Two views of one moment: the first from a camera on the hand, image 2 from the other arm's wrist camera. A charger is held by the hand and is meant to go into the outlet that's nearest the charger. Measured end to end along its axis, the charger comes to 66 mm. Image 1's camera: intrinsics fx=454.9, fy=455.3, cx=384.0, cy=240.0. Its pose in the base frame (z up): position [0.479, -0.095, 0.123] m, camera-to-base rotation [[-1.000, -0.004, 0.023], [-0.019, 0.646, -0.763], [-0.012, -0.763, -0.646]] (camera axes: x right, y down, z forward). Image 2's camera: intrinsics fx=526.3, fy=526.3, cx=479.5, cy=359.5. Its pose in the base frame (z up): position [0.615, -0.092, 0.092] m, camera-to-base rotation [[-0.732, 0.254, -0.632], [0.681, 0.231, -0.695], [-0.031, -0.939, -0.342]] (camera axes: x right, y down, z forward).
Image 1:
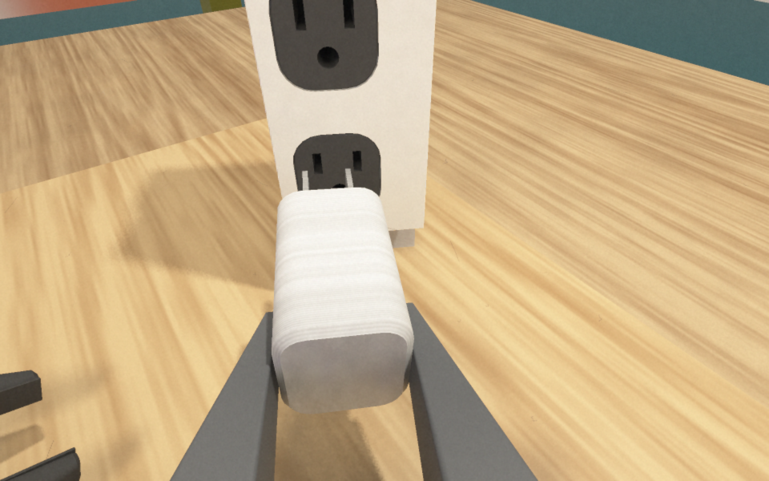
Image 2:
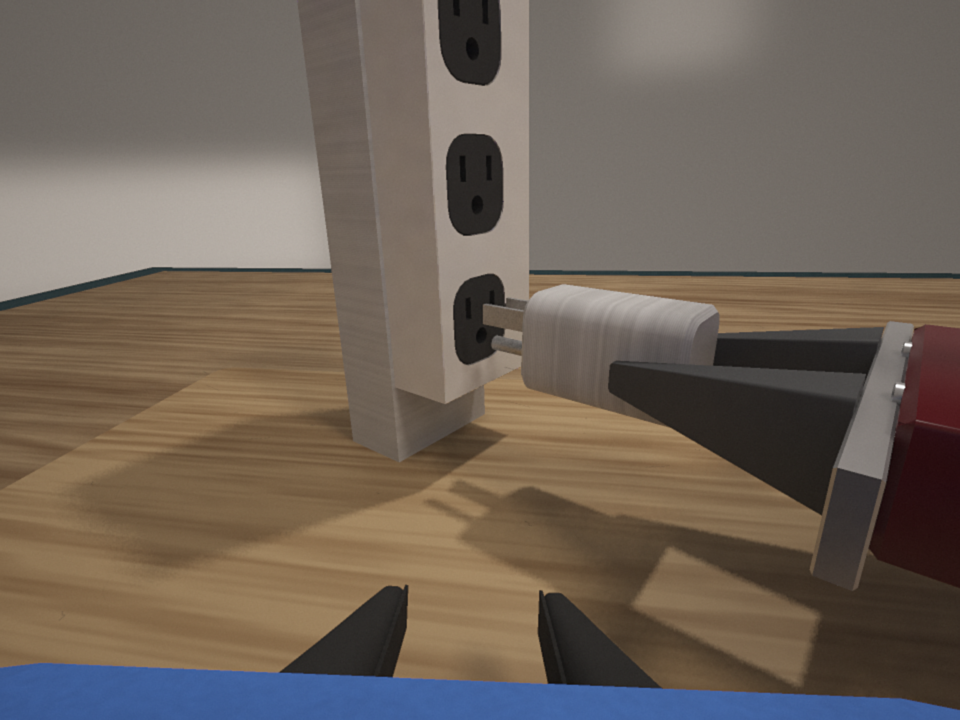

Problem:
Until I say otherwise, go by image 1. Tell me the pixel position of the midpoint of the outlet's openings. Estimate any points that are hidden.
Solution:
[338, 176]

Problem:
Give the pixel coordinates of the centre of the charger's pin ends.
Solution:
[327, 191]

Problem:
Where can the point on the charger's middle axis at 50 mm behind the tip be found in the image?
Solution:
[340, 316]

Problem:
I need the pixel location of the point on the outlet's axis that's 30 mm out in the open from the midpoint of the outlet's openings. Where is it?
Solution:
[342, 234]

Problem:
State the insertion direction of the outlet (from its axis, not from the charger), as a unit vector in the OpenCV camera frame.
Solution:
[-0.11, -0.64, 0.76]

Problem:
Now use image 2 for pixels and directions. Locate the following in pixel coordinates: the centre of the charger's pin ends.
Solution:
[494, 325]

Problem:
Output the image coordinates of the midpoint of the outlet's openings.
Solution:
[480, 319]

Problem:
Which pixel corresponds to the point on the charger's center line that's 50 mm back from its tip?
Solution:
[642, 355]

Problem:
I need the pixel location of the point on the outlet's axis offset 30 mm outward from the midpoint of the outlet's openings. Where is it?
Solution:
[555, 333]

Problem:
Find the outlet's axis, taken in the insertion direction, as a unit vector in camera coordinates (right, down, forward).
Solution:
[-0.77, -0.20, 0.61]

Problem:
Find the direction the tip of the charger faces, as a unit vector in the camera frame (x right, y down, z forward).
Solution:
[-0.79, -0.20, 0.57]

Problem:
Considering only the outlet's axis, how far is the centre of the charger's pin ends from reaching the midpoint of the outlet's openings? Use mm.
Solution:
9 mm

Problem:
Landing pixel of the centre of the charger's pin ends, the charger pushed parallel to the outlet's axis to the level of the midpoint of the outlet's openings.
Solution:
[474, 321]

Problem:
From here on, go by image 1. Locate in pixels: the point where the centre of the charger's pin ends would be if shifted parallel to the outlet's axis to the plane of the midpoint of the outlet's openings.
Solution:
[327, 176]

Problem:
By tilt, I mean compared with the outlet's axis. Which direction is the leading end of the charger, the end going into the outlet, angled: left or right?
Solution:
left

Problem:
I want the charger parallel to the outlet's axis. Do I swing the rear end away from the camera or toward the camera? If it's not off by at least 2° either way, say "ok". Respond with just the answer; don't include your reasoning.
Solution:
ok

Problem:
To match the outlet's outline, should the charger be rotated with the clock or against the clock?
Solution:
against

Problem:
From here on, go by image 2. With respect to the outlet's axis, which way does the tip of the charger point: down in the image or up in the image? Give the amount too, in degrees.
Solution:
0°
